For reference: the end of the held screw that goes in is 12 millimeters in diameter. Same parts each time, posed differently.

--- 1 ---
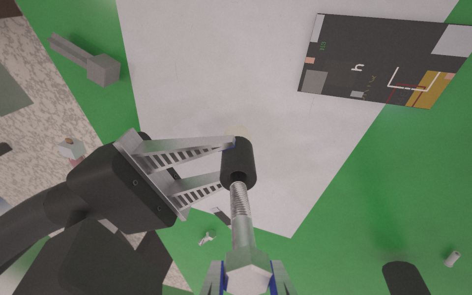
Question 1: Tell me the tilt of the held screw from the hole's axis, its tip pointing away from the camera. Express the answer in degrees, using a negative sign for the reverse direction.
+8
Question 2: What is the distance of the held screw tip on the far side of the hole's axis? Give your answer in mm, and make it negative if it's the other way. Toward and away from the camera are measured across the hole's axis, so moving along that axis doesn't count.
+3

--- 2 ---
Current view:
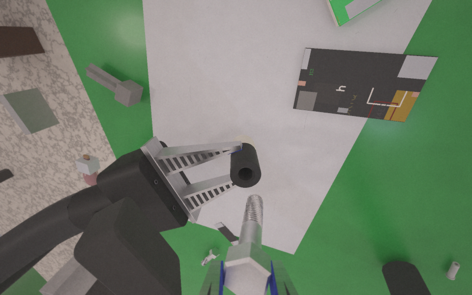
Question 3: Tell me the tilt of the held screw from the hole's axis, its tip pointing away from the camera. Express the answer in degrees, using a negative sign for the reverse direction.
+12
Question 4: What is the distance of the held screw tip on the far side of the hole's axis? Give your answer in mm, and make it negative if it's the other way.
+3

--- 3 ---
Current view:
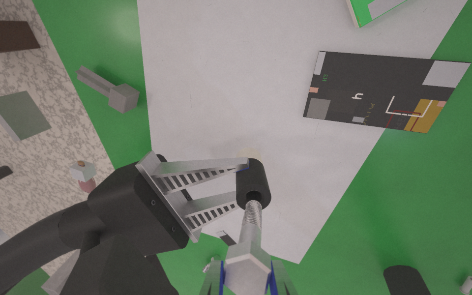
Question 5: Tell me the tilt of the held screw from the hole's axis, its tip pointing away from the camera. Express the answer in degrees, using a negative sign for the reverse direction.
+18
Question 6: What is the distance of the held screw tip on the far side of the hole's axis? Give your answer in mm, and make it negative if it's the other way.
+1

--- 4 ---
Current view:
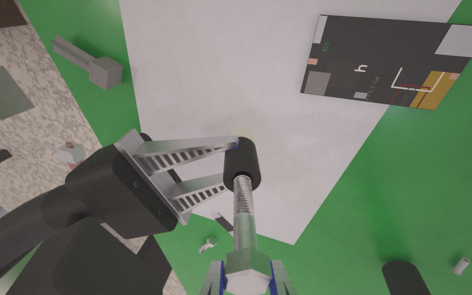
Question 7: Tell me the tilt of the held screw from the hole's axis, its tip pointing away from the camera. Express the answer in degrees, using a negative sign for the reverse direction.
0
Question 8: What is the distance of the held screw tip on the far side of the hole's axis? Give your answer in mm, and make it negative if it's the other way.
0
